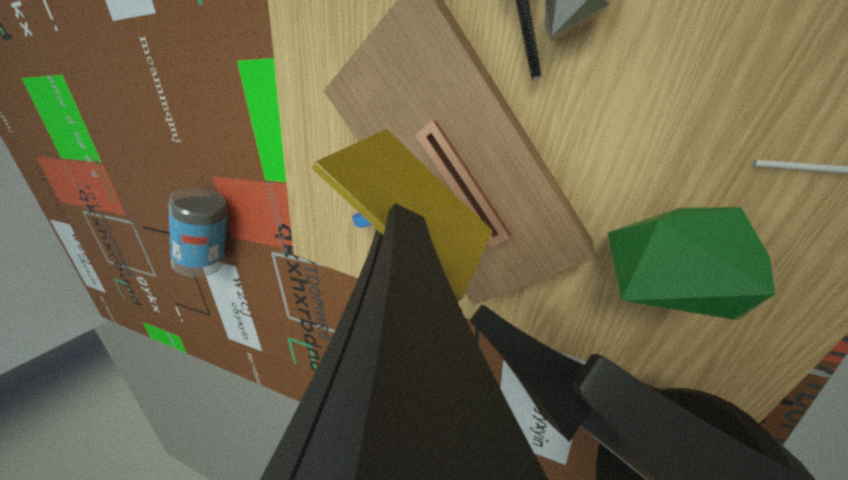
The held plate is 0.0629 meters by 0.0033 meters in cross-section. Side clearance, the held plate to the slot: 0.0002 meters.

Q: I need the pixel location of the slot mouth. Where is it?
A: x=463, y=187
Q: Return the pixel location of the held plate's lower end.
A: x=438, y=182
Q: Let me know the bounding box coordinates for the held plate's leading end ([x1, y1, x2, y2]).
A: [383, 128, 492, 234]
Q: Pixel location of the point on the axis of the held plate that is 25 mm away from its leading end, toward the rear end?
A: x=415, y=207
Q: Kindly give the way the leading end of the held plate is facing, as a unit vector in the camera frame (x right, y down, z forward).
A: [0.37, -0.49, 0.79]
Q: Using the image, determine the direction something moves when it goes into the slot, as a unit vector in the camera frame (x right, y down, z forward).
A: [0.38, -0.38, 0.84]
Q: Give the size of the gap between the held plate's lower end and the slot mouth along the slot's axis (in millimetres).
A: 28.1 mm
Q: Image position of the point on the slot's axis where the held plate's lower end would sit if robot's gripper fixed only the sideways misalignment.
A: x=444, y=203
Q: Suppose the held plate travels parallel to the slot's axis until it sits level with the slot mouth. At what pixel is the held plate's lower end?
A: x=458, y=169
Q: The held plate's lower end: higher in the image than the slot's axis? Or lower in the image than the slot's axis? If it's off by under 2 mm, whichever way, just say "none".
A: Higher
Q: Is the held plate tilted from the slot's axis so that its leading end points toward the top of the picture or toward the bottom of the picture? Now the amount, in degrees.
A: Up, 7°
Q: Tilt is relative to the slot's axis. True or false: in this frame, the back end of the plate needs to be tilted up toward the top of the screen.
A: True
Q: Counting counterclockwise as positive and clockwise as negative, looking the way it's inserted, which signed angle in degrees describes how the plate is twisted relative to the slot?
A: 11°
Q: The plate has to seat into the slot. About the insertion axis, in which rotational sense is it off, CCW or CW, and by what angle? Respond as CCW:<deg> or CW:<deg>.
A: CCW:11
